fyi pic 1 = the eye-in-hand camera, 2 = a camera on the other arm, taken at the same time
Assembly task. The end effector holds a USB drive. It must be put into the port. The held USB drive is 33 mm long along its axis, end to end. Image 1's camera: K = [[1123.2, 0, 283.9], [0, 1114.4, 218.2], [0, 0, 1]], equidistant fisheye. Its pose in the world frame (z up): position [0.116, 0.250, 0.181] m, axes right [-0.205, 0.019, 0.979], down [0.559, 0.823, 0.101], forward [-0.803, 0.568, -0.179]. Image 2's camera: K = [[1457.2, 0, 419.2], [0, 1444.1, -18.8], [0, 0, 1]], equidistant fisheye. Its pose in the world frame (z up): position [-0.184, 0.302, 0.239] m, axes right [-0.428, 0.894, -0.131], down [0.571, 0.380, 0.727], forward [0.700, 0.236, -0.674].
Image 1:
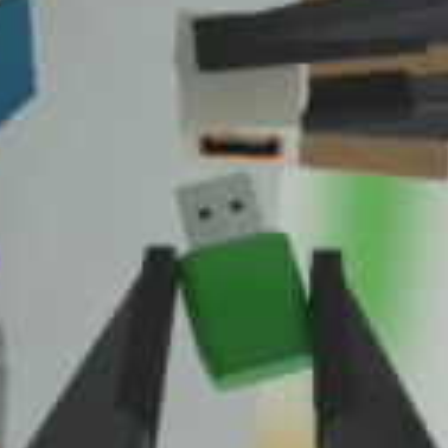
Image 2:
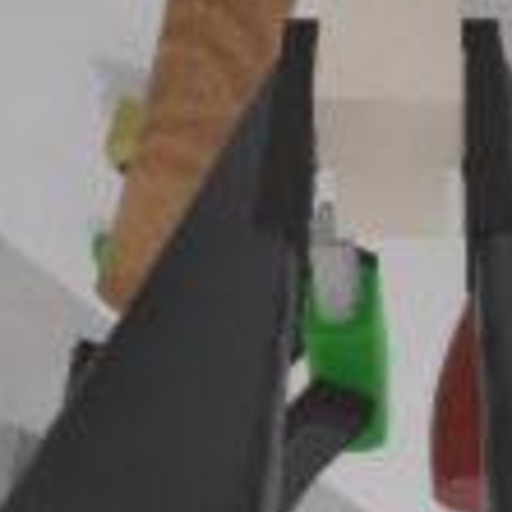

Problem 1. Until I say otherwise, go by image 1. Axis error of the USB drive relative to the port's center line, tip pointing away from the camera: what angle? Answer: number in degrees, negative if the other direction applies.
-5
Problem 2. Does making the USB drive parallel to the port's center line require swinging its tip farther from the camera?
Yes
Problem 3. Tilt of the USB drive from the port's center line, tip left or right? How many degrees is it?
Left, 17°
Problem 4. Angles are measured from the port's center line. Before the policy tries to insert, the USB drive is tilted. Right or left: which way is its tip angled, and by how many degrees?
Left, 17 degrees
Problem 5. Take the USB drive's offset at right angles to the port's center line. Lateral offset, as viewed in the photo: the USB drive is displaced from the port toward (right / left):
Left
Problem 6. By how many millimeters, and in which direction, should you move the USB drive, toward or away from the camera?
8.3 mm away from the camera
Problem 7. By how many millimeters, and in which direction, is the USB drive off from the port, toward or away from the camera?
8.3 mm toward the camera
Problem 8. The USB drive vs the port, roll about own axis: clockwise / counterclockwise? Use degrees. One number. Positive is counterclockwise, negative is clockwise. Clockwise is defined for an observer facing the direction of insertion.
0
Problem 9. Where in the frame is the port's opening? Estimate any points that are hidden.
[239, 146]
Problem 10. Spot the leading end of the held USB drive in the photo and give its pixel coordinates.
[211, 184]
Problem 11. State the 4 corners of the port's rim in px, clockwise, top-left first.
[202, 137], [277, 138], [276, 155], [203, 153]
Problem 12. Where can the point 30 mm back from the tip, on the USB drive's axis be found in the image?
[261, 357]
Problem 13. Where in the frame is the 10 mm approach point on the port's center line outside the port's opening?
[238, 196]
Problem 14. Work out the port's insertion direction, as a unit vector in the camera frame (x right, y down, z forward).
[0.01, -0.88, 0.48]
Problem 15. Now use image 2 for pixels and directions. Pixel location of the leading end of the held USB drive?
[329, 223]
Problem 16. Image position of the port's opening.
[392, 176]
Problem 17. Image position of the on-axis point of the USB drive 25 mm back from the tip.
[352, 374]
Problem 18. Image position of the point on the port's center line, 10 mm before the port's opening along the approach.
[393, 231]
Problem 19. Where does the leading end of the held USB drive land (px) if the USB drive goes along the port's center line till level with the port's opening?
[325, 153]
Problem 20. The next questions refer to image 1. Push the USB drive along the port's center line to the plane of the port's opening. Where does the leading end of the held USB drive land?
[215, 118]
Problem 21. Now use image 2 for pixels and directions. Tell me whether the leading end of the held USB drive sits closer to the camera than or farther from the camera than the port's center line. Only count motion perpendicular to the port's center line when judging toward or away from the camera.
Farther
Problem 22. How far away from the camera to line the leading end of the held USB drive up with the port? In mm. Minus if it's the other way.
-4.5
